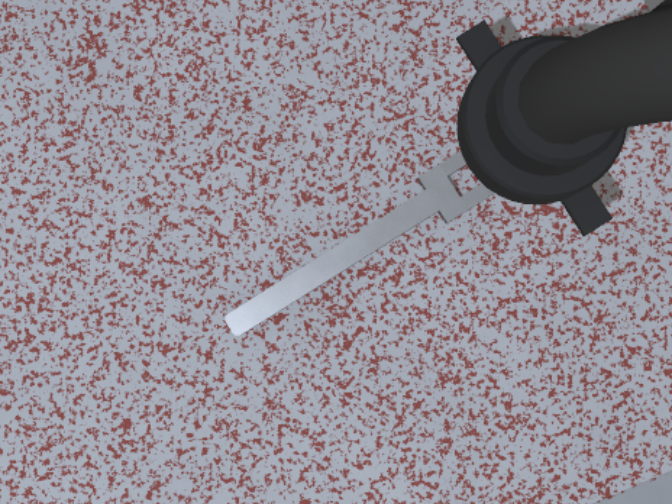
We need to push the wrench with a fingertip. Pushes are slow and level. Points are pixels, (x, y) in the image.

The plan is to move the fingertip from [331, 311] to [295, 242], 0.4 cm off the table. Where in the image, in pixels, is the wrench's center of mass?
[366, 241]

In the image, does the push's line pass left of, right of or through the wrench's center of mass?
Left of it

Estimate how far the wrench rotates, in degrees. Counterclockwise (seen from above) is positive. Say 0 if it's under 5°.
-24
